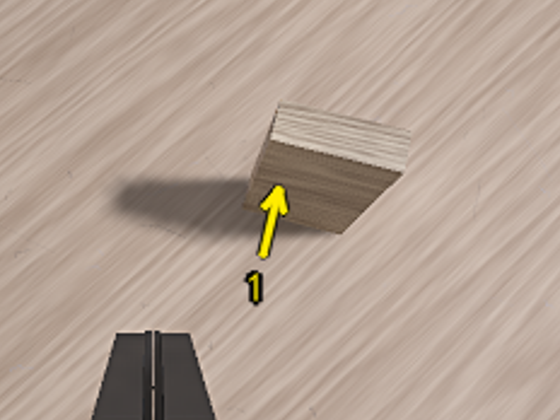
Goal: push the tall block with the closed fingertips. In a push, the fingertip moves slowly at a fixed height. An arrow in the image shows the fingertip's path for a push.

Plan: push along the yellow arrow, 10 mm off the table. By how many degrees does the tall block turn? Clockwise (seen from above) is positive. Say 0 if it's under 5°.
31
